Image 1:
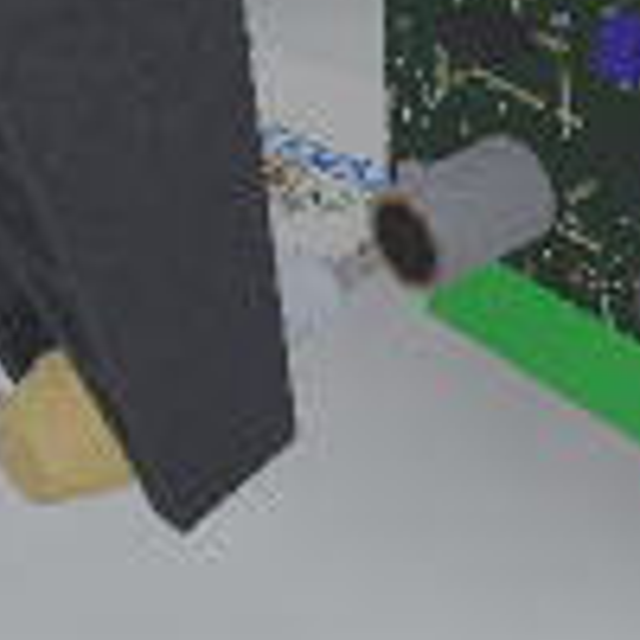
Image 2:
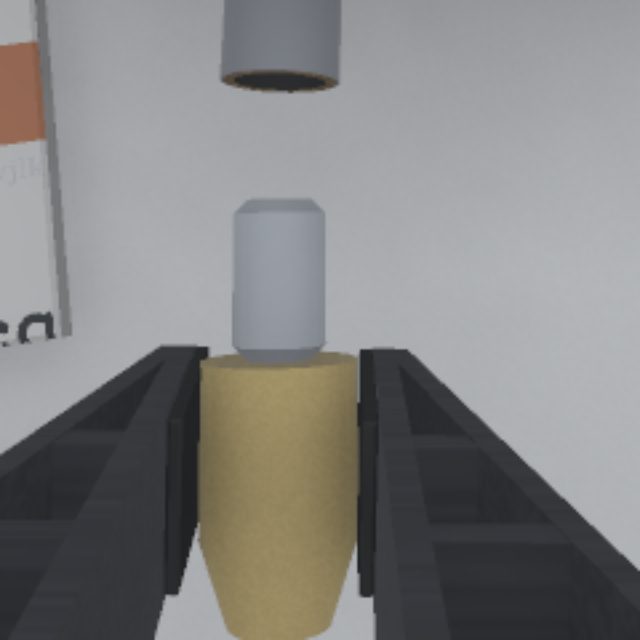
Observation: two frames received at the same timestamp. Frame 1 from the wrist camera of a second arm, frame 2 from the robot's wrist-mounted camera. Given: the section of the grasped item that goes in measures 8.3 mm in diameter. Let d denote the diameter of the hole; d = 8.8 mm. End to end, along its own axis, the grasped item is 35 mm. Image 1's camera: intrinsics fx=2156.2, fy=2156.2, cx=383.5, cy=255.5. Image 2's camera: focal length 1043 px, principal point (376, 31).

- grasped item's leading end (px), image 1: (321, 279)
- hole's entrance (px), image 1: (405, 242)
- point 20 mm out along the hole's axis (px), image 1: (245, 323)
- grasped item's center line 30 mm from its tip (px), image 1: (69, 431)
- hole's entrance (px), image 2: (280, 81)
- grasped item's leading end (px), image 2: (279, 199)
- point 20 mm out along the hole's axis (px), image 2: (271, 300)
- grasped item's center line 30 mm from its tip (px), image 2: (279, 553)
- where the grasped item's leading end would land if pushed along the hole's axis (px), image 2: (283, 79)
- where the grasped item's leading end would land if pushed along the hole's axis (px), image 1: (407, 236)
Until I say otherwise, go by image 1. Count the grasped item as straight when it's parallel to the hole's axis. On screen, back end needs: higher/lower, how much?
Higher, 3°
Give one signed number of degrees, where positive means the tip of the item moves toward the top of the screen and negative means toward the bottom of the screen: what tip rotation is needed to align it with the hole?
-3
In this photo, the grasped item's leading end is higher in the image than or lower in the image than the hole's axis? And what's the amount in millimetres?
0 mm
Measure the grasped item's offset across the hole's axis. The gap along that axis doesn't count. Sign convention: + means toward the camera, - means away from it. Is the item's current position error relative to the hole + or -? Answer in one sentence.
The error is +.
